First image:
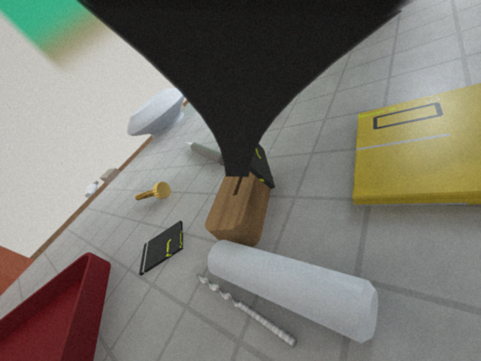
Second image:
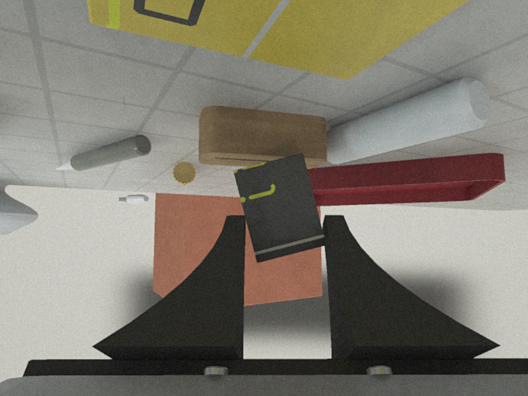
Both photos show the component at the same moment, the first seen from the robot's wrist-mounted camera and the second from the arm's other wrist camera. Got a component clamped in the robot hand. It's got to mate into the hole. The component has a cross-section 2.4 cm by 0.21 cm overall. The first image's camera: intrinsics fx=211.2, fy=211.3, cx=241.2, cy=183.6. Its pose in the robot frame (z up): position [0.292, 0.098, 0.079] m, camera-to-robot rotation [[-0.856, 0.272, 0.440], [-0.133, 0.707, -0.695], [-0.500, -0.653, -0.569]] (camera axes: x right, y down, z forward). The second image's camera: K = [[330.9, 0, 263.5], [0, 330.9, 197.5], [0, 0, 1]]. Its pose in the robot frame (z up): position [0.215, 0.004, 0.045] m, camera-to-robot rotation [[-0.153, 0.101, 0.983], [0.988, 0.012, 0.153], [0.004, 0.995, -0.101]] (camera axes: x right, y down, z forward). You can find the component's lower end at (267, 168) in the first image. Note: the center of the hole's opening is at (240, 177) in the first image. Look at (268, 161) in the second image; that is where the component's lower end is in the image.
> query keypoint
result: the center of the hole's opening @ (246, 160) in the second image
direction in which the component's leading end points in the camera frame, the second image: [-0.25, -0.97, -0.02]
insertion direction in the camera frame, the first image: [0.50, 0.65, 0.57]

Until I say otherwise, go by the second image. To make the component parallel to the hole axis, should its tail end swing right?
no
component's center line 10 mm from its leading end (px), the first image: (256, 157)
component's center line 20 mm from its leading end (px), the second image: (282, 219)
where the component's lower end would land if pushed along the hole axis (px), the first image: (271, 174)

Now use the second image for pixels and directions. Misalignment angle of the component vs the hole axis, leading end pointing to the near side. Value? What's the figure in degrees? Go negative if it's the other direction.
7

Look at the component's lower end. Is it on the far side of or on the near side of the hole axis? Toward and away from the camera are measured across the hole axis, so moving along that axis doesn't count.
near side

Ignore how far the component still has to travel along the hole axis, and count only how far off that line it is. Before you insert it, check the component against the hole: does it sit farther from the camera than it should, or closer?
Closer
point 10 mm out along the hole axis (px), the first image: (230, 164)

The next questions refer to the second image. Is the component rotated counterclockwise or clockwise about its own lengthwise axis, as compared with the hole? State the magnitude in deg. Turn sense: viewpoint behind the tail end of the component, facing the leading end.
17° counterclockwise
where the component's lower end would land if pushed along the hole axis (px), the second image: (267, 148)
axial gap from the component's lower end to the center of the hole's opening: 4.4 mm
